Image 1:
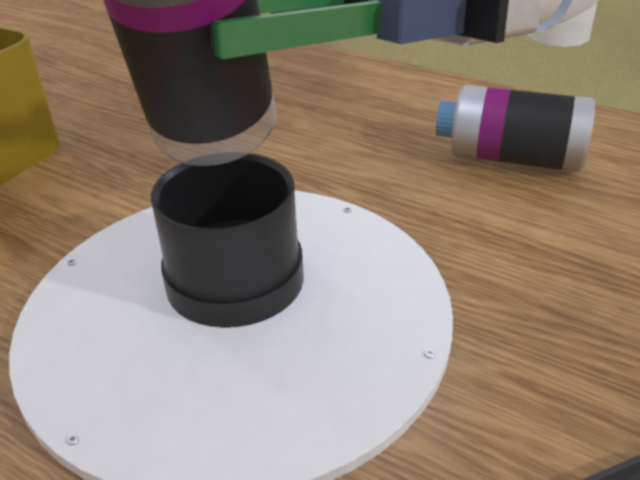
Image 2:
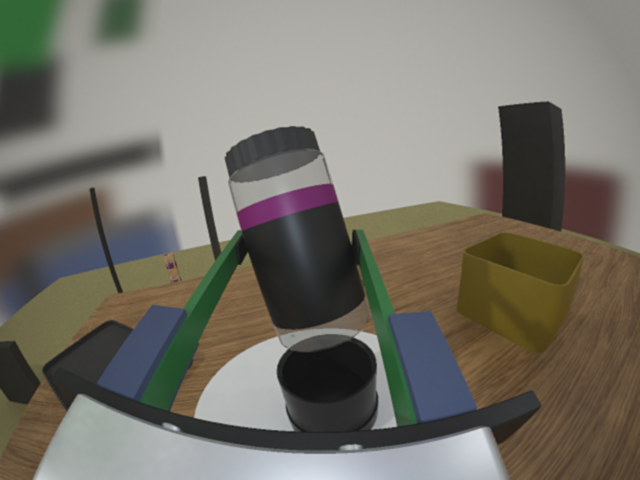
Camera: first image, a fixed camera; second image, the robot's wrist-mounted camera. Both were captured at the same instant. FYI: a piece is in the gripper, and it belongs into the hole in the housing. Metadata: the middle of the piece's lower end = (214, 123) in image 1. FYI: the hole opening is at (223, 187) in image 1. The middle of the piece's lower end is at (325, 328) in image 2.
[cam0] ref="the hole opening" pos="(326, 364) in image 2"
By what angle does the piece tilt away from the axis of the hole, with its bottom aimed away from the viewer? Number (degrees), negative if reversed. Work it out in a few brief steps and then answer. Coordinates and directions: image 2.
If it were straight, the piece would be seen about 53° from end-on
It's seen about 66° from end-on
Its upper end leans 66 - 53 = 13° away from the viewer, so its bottom points toward the viewer
Answer: -13
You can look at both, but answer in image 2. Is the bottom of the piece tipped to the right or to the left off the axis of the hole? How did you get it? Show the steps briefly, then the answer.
Bottom at (325, 328)
50 mm back along its center line: (299, 246)
If it were straight, that would be at (314, 248)
The difference has a component of 15.3 px to the left
At about 1.9 px/mm, that's 15.3 / 1.9 = 8.1 mm
Its upper end leans asin(8.1 / 50) = 9° that way, so its bottom points to the right
Answer: Right
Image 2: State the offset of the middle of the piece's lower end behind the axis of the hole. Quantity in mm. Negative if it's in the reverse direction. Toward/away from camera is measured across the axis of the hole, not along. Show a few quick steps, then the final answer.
Image 2: bottom at (325, 328), hole at (326, 364)
Image 1: bottom at (214, 123), hole at (223, 187)
Let g be the gap along the axis, d the offset away from image 2's camera, and s the offset to the right in image 2
s ≈ 2.5 mm
In image 2 it looks 21.3 mm out along the axis: 0.71 g + 0.7 d - 0.01 s = 21.3
In image 1 it looks 28.5 mm out along the axis: 0.85 g - 0.29 d + 0.45 s = 28.5
Solving: g = 31.6 mm, d = -1.6 mm
Answer: -1.6
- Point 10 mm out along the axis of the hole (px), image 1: (220, 169)
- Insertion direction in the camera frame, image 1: [0.03, 0.80, 0.60]
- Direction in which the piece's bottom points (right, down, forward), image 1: [0.07, 0.61, 0.79]
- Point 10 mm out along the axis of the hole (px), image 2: (324, 353)
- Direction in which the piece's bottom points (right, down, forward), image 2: [0.29, 0.95, 0.08]
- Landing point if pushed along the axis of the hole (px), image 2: (330, 365)
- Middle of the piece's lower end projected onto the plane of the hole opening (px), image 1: (222, 184)
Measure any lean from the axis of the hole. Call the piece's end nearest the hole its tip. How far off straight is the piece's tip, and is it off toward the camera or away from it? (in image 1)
15°, away from the camera
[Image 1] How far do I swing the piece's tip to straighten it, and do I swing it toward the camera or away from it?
15°, toward the camera
